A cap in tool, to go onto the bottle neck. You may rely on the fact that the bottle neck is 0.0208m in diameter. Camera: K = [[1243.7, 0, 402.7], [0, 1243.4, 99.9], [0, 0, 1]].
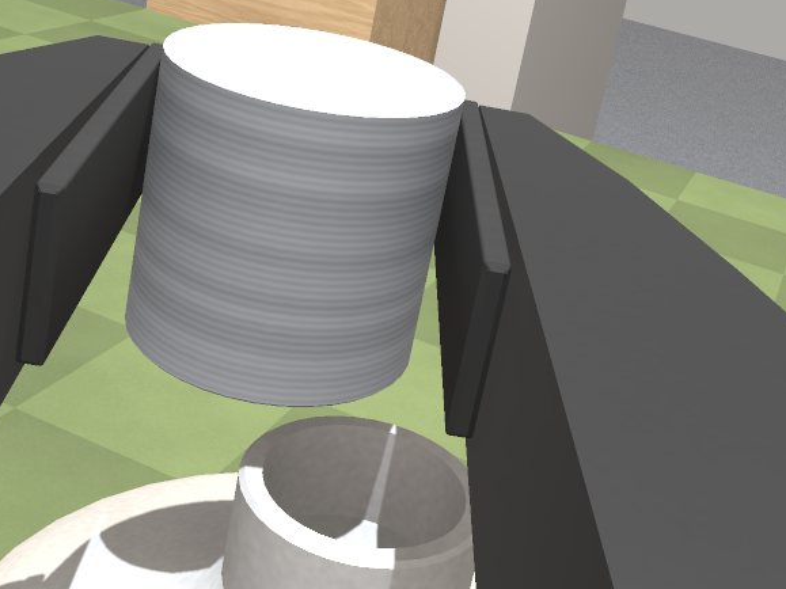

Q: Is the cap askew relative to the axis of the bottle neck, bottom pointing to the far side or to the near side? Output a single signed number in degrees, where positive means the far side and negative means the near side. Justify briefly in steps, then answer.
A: Bottom at [269, 331]
20 mm back along its center line: [306, 121]
If it were straight, that would be at [306, 121]
The difference has a component of 0.0 px to the near side
At about 3.62 px/mm, that's 0.0 / 3.62 = 0.0 mm
Its top leans asin(0.0 / 20) = 0° that way
Answer: 0
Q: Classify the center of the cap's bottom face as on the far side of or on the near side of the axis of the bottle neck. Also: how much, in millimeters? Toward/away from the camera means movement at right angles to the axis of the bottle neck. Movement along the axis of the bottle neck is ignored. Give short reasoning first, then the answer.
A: Bottom at [269, 331], bottle neck at [364, 481]
Gap along the axis ≈ 6.3 mm
Pushed straight on, it lands at [258, 394]
Its miss has a component of 66.5 px to the far side
Scale that way ≈ 6.26 px/mm
Offset = 66.5 / 6.26 = 10.6 mm
Answer: 10.6 mm to the far side
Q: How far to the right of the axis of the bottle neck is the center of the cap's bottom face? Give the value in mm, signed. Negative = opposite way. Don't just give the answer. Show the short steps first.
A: Bottom at [269, 331], bottle neck at [364, 481]
Gap along the axis ≈ 6.3 mm
Pushed straight on, it lands at [258, 394]
Its miss has a component of 120.7 px left
Scale that way ≈ 11.57 px/mm
Offset = 120.7 / 11.57 = 10.4 mm
Answer: -10.4
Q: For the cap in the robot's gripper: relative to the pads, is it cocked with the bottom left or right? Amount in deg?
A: 0 degrees
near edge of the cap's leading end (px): [248, 404]
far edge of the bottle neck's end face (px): [371, 419]
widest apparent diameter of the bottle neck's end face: 242 px
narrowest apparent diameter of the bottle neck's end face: 137 px
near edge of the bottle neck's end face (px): [357, 557]
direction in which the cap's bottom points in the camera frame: [-0.19, 0.94, 0.27]
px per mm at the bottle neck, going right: 12.1
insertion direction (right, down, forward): [-0.19, 0.94, 0.27]
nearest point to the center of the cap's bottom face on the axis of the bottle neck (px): [378, 414]
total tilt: 0 degrees
